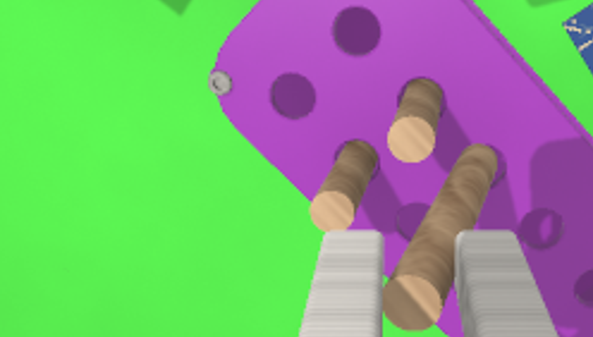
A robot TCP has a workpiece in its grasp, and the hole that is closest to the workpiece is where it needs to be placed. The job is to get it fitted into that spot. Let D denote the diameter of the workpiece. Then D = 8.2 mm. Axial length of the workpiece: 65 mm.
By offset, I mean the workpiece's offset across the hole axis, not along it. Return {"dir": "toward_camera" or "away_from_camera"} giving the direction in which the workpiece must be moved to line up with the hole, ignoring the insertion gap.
{"dir": "away_from_camera"}
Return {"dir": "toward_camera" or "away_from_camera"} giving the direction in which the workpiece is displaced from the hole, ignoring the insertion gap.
{"dir": "toward_camera"}
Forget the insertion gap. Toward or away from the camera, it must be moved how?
Away from the camera
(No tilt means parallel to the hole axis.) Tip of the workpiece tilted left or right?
Right
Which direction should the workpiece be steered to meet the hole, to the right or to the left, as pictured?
It should be steered to the right.
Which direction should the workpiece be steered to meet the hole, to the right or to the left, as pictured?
It should be steered to the right.
